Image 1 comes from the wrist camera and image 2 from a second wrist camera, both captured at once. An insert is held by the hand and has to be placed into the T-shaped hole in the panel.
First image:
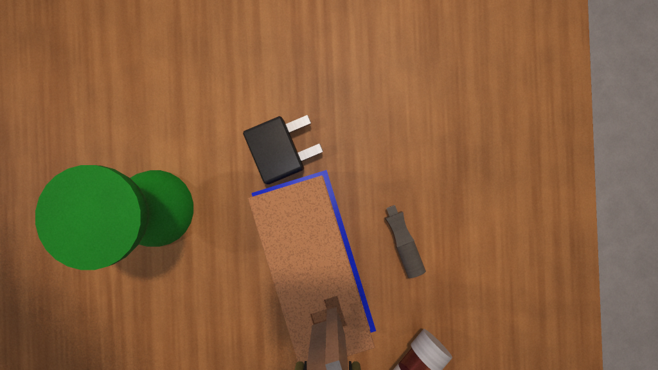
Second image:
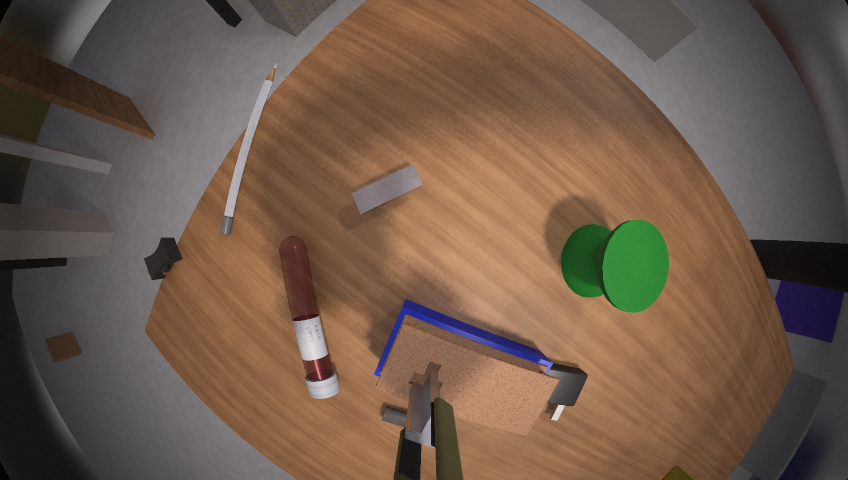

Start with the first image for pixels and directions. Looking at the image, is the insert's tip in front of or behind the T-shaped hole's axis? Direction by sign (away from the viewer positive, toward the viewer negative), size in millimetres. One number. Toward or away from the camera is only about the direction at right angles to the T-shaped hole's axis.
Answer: 0.5

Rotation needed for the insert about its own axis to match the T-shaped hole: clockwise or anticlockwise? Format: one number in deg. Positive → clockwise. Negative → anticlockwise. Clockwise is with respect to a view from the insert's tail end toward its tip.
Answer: 0

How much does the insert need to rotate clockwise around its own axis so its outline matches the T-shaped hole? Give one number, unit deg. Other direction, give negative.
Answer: 0

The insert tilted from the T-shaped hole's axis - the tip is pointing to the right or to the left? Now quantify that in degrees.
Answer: 0°
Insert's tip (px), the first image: (327, 324)
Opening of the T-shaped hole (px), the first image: (327, 315)
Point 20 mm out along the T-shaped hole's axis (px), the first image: (326, 334)
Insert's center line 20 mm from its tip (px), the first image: (326, 346)
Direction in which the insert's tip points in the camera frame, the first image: [0.00, 0.00, 1.00]
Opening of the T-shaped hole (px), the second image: (429, 376)
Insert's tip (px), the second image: (428, 383)
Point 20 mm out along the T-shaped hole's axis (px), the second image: (429, 392)
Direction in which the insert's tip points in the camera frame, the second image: [0.00, 0.00, 1.00]
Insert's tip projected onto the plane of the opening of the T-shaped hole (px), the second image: (428, 375)
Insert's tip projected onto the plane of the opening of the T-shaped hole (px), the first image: (327, 316)
